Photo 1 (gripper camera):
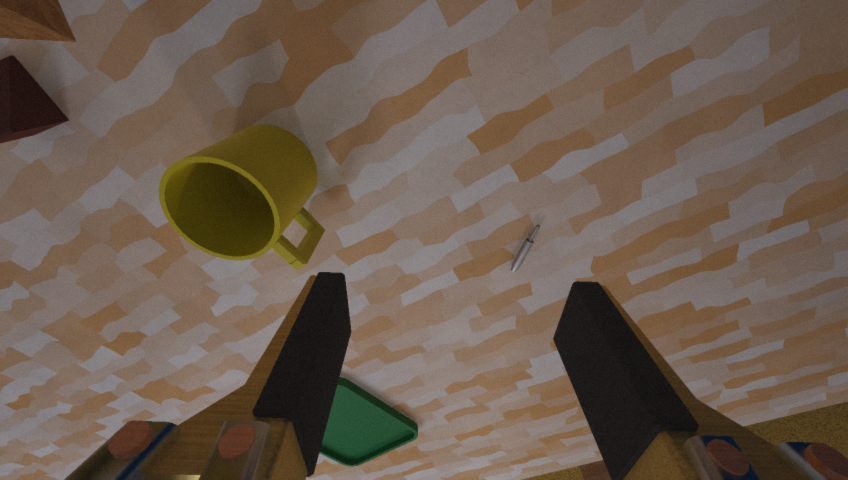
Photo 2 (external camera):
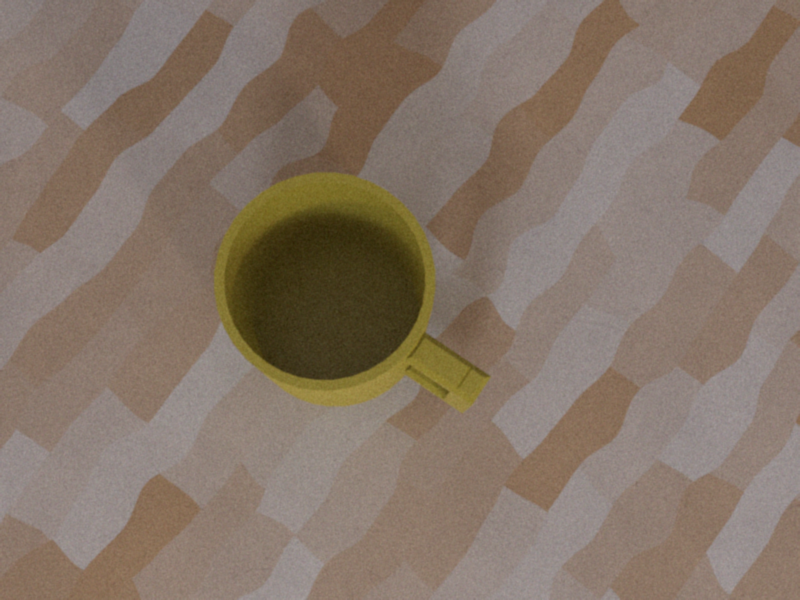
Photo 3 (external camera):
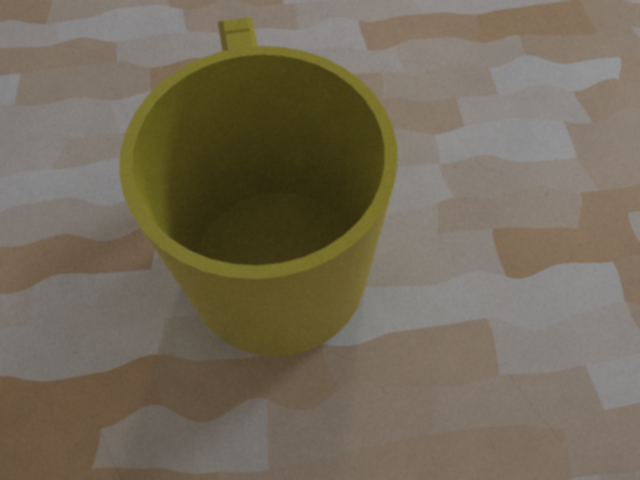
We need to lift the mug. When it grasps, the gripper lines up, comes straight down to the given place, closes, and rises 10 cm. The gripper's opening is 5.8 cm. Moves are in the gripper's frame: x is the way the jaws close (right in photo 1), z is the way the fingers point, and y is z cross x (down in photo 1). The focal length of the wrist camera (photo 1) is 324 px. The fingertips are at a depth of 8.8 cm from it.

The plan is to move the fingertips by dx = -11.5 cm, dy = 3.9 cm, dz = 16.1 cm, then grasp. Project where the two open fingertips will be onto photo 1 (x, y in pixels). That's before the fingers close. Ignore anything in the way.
[244, 189] and [321, 192]

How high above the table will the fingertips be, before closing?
4.7 cm

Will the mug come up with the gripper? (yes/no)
yes

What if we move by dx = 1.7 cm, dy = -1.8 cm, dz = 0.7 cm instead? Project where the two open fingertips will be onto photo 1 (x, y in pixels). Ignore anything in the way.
[412, 235] and [635, 244]

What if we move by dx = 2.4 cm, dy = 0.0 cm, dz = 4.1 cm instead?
[435, 232] and [587, 238]
